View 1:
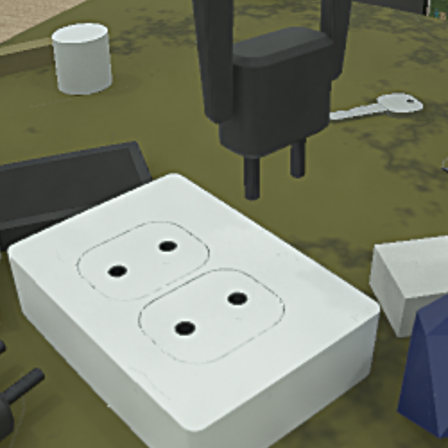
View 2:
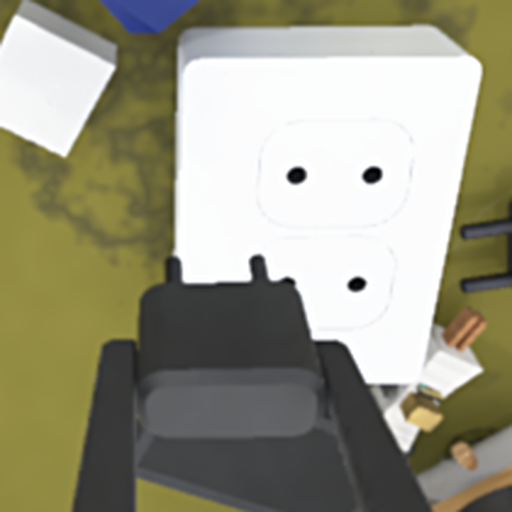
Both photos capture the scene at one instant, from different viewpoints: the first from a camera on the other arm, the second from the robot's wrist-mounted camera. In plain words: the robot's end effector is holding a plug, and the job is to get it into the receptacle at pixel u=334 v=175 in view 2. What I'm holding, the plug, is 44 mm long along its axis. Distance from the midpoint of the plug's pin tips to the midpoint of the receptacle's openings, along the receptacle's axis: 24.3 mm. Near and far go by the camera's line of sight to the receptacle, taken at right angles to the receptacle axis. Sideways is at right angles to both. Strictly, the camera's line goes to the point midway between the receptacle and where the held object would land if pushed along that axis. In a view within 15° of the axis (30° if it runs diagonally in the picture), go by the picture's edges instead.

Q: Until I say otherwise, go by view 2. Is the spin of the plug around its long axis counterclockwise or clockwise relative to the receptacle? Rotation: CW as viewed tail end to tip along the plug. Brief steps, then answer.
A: Across its tip, its midline runs from [164, 262] to [265, 259]
Matched to the receptacle, that would run from [164, 260] to [265, 261]
So it's rolled about 3° counterclockwise
So: Counterclockwise

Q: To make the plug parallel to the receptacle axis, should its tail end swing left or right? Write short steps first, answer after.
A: Tip at [215, 260]
30 mm back along its center line: [224, 354]
If it were straight, that would be at [229, 348]
The difference has a component of 7.0 px left
At about 5.11 px/mm, that's 7.0 / 5.11 = 1.4 mm
Its tail end leans asin(1.4 / 30) = 3° that way, so its tip points right
So: Right

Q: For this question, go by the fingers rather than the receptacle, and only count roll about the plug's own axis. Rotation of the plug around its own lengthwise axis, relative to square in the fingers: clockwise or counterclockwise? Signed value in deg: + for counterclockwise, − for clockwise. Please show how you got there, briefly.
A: Across its tip, its midline runs from [164, 262] to [265, 259]
Square in the fingers, that would run from [164, 260] to [265, 261]
So it's rolled about 3° counterclockwise
So: 3

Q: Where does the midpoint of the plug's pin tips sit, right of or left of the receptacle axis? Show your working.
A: Tip at [215, 260], receptacle at [334, 175]
Gap along the axis ≈ 24.3 mm
Pushed straight in, it lands at [206, 207]
Its miss has a component of 132.1 px left
Scale that way ≈ 3.97 px/mm
Offset = 132.1 / 3.97 = 33.3 mm
So: Left

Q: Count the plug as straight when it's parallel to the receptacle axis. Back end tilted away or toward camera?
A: away

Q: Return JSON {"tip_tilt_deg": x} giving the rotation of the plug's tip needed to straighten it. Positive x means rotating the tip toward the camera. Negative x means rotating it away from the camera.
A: {"tip_tilt_deg": -2}
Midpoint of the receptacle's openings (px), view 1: [211, 313]
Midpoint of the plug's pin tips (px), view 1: [275, 186]
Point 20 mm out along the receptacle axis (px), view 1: [209, 256]
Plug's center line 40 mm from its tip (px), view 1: [276, 55]
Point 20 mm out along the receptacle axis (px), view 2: [355, 216]
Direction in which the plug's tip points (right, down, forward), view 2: [0.04, -0.48, 0.88]
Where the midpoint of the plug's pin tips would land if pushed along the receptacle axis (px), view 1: [273, 252]

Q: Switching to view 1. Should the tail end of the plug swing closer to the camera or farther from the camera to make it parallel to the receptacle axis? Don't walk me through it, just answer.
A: Closer

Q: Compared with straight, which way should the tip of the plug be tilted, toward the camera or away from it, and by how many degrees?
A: Away from the camera, 4°
